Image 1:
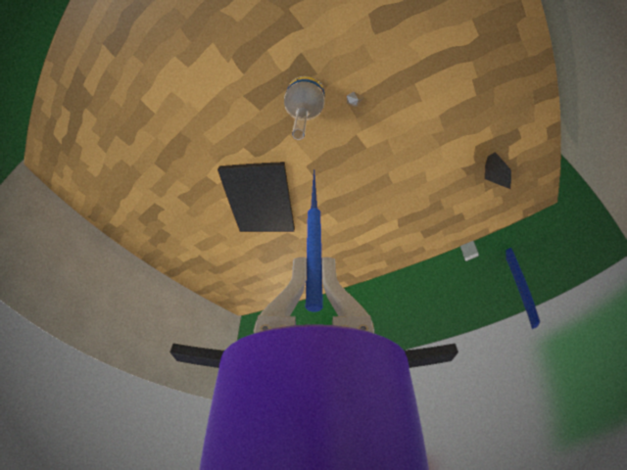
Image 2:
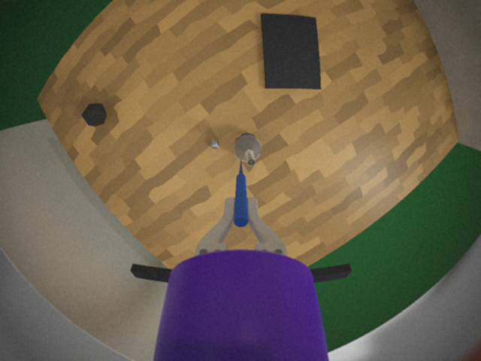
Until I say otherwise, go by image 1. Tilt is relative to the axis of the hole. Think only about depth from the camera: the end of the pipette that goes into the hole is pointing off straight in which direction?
Away from the camera

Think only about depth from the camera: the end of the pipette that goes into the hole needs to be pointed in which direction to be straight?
Toward the camera

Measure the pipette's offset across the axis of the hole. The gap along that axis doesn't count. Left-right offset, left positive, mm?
-17.9 mm

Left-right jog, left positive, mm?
17.9 mm

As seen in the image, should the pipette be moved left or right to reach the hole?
Left

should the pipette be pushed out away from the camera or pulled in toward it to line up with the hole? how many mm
pulled in toward the camera, 12.3 mm

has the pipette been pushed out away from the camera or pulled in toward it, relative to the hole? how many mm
pushed out away from the camera, 12.3 mm

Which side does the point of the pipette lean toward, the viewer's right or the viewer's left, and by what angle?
The viewer's left, 2°

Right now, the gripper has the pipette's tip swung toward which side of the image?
Left
